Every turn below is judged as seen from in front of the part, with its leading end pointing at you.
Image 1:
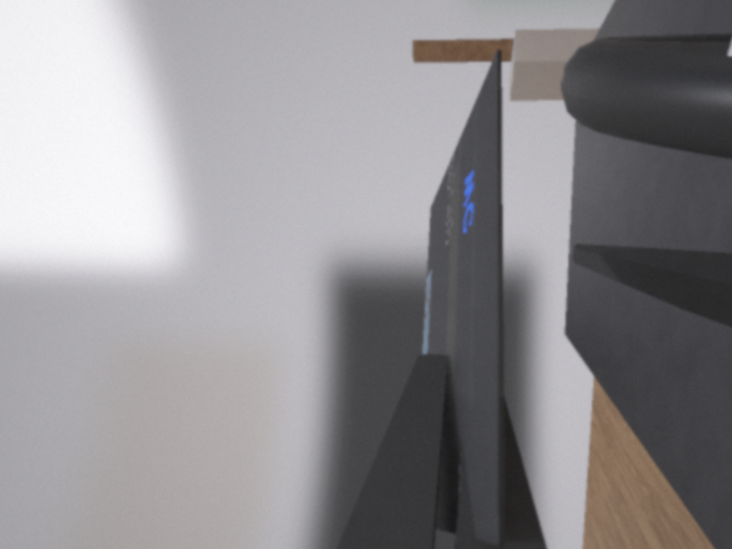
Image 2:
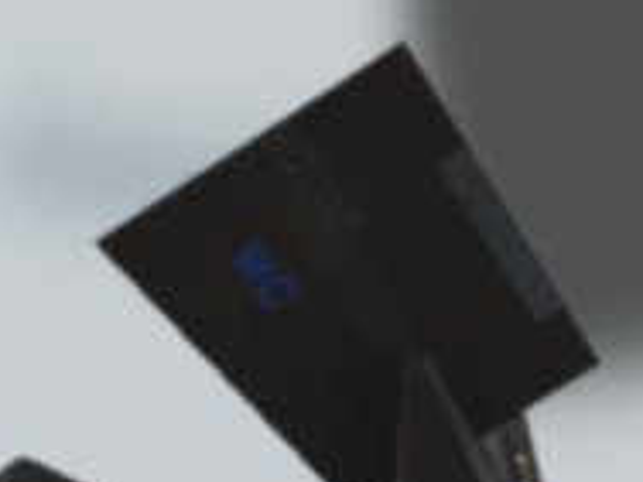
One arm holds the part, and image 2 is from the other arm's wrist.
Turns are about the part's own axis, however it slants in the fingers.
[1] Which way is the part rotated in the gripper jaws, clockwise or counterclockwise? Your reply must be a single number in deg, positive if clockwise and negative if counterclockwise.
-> -15
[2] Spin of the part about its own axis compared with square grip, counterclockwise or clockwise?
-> Counterclockwise
